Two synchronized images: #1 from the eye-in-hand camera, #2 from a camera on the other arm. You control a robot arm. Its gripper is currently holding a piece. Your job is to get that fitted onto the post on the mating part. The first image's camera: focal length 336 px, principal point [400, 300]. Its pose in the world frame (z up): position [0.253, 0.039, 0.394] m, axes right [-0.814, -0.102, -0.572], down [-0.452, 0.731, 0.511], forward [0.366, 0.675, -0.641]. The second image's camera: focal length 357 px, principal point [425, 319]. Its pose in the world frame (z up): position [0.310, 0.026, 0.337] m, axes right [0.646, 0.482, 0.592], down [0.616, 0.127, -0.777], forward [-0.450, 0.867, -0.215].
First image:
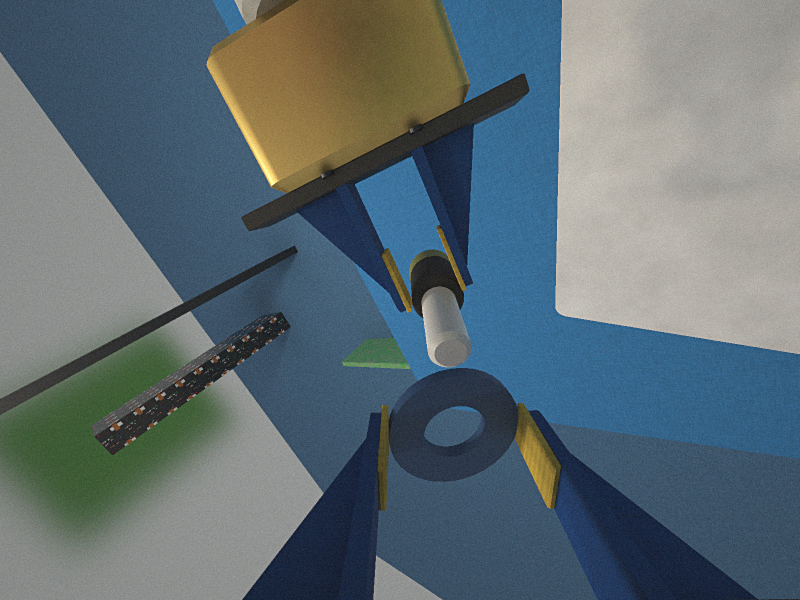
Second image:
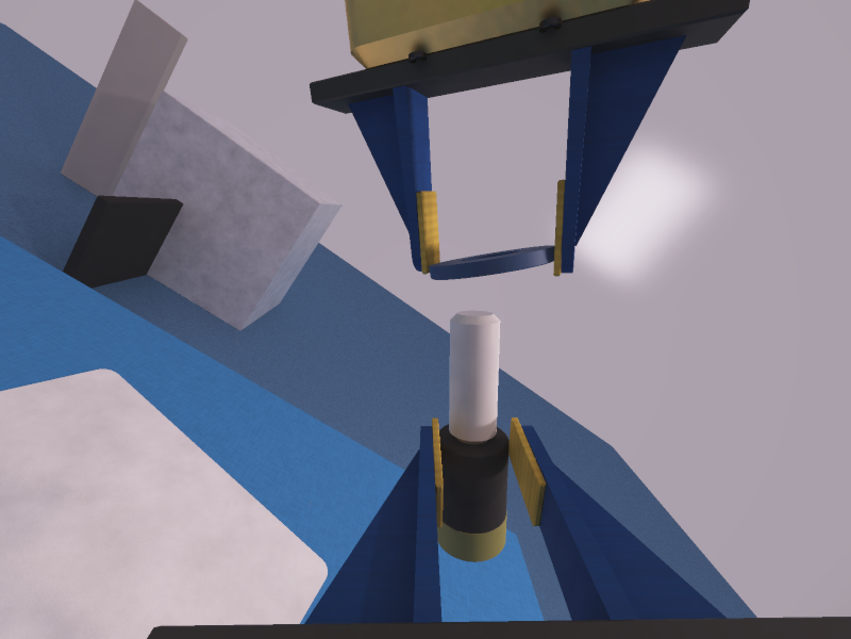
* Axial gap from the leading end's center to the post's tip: 12.3 mm

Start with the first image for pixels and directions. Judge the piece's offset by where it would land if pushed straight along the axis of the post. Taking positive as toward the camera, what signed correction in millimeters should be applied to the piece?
+17.1 mm

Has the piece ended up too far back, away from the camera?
Yes
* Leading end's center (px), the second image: [491, 268]
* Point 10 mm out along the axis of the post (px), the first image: [455, 373]
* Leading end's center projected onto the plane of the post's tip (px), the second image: [490, 305]
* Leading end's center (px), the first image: [451, 422]
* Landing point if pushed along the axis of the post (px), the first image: [446, 395]
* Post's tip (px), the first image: [450, 353]
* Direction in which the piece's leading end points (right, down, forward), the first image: [-0.14, -0.36, 0.92]

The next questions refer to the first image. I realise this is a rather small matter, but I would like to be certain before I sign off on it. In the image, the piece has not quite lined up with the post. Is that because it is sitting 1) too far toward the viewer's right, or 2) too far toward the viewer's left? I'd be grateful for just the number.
2

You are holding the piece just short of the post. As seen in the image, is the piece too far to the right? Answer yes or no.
No
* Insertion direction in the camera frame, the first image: [0.00, -0.45, 0.89]

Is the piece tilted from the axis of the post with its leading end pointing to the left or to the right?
Left
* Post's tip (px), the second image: [475, 313]
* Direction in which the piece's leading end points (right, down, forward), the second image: [0.17, 0.97, 0.19]

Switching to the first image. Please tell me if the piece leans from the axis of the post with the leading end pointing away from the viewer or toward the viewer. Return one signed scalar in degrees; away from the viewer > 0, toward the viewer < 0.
3.3
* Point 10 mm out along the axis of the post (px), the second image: [475, 278]

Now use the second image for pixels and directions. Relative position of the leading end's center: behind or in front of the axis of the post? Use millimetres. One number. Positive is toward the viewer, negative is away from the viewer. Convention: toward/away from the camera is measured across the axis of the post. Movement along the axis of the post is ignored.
-16.9

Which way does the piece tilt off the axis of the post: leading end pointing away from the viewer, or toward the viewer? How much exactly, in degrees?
Away, 3.0 degrees

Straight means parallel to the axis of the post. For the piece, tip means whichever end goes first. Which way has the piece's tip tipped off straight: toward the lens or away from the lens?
Away from the lens, by 3.0°.
